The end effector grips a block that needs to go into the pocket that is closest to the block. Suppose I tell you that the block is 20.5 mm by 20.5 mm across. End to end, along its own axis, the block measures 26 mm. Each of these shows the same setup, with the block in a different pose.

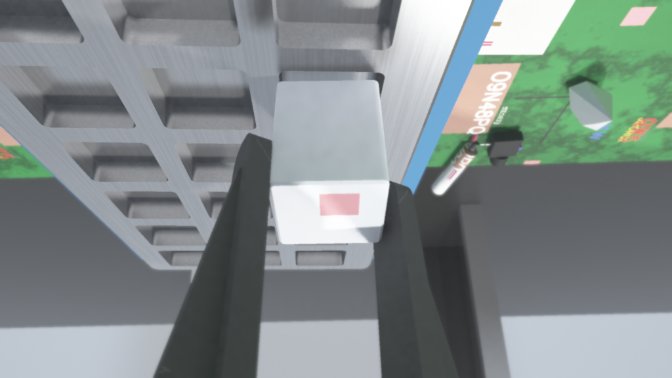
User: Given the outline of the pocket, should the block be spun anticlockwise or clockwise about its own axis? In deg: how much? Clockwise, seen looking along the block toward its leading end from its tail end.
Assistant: clockwise, 3°
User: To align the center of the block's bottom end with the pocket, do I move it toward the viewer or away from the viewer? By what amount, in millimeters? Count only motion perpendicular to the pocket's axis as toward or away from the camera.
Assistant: away, 0.2 mm
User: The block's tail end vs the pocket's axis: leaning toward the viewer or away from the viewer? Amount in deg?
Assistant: toward, 11°
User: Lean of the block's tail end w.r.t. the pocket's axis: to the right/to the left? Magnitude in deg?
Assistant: 0°
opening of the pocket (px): (330, 104)
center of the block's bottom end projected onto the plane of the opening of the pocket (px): (328, 103)

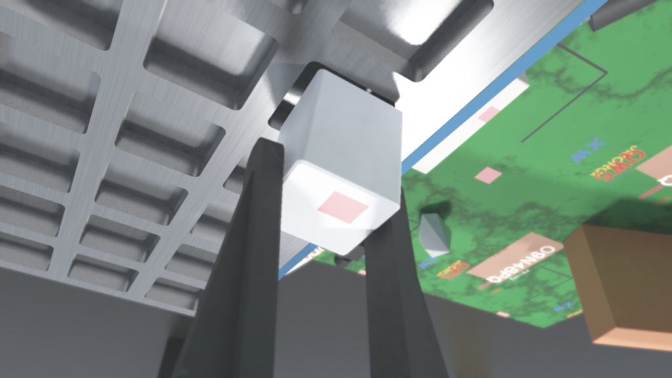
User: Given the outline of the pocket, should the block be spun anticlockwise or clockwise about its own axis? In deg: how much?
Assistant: clockwise, 3°
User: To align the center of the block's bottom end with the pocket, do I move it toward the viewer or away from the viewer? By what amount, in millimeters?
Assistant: toward, 0.2 mm
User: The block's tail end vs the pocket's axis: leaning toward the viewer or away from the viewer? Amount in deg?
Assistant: toward, 2°
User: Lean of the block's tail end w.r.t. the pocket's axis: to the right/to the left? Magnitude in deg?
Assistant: left, 4°
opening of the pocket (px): (329, 115)
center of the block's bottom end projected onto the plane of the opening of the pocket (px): (340, 116)

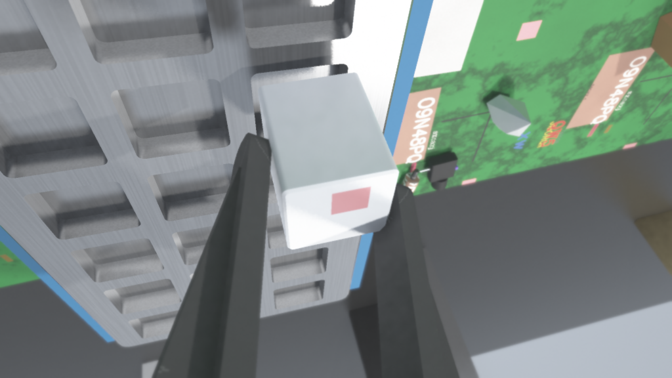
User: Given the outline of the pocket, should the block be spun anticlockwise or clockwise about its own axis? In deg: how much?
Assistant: clockwise, 2°
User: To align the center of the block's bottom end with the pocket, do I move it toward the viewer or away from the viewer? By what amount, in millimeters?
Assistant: away, 4.7 mm
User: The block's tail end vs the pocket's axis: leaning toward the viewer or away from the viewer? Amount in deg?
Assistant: 0°
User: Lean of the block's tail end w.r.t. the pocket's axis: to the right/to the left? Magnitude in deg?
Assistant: 0°
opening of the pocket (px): (300, 104)
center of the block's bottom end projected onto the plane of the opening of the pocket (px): (301, 89)

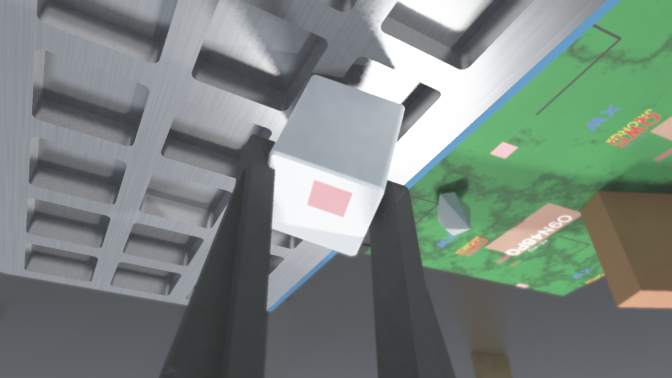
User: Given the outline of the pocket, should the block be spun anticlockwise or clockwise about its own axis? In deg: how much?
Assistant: clockwise, 17°
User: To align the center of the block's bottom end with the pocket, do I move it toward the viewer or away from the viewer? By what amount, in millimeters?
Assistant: toward, 0.9 mm
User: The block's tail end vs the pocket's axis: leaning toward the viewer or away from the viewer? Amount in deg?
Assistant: toward, 11°
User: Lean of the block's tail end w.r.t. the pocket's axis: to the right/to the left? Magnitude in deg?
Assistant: left, 14°
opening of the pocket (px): (375, 108)
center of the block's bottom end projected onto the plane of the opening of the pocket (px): (347, 113)

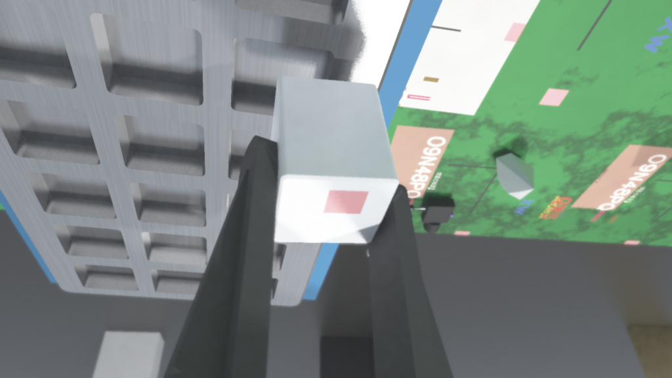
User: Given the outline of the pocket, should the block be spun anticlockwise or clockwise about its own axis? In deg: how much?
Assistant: clockwise, 1°
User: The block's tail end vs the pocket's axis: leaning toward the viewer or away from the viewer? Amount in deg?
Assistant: toward, 2°
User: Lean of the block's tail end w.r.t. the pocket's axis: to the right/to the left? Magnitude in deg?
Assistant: right, 4°
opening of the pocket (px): (279, 82)
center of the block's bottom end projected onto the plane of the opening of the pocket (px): (320, 84)

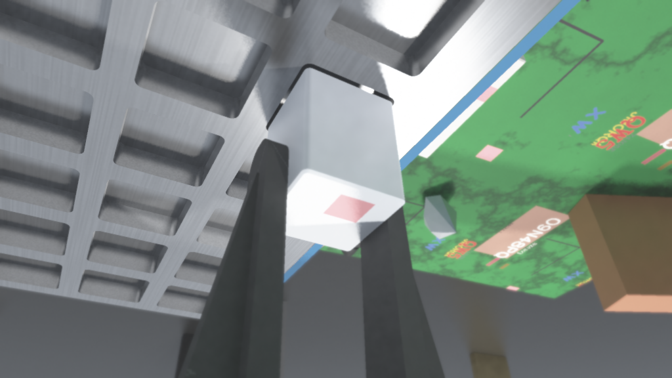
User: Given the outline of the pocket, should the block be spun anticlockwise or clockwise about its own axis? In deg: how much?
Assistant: 0°
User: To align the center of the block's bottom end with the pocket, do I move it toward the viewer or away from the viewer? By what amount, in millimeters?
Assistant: 0.0 mm
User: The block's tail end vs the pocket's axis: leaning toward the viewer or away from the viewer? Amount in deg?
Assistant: 0°
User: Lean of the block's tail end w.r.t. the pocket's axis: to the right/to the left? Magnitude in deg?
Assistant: 0°
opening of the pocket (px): (328, 115)
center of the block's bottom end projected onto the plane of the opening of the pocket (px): (328, 115)

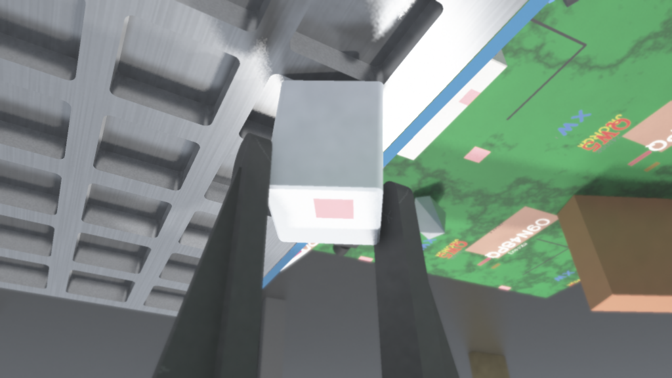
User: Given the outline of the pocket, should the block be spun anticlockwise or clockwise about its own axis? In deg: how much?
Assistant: clockwise, 31°
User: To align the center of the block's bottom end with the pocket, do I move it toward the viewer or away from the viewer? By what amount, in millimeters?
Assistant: away, 4.7 mm
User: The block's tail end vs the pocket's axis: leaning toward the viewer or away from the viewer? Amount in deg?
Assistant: away, 3°
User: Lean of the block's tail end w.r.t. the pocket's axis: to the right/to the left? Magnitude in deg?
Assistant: left, 4°
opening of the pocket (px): (298, 123)
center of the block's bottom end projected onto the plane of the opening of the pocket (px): (334, 108)

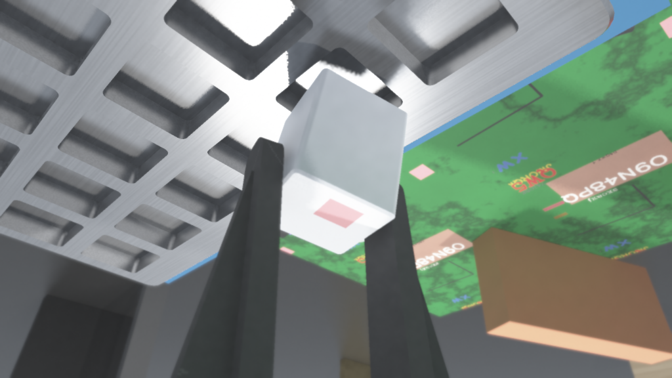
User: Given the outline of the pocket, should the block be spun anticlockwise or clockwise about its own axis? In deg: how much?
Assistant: clockwise, 16°
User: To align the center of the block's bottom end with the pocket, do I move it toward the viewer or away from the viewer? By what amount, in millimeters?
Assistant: away, 1.3 mm
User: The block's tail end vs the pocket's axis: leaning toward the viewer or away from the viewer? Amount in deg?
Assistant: away, 1°
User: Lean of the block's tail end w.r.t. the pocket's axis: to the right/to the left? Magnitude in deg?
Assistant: left, 8°
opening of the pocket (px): (338, 100)
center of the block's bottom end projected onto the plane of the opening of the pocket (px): (344, 96)
